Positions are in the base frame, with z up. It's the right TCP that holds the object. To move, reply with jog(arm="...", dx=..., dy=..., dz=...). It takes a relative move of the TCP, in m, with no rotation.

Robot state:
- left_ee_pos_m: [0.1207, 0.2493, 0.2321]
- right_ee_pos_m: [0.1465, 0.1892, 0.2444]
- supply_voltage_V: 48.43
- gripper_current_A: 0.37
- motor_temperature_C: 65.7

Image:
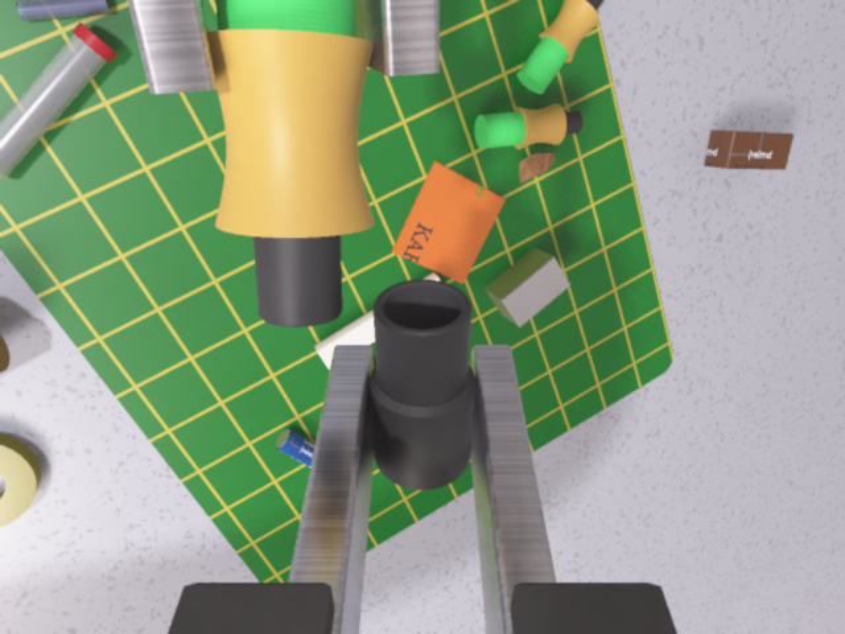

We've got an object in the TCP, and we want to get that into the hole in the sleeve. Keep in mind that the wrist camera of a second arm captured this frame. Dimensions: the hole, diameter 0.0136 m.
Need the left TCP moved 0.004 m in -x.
jog(arm="left", dx=-0.0040, dy=0.0000, dz=0.0000)
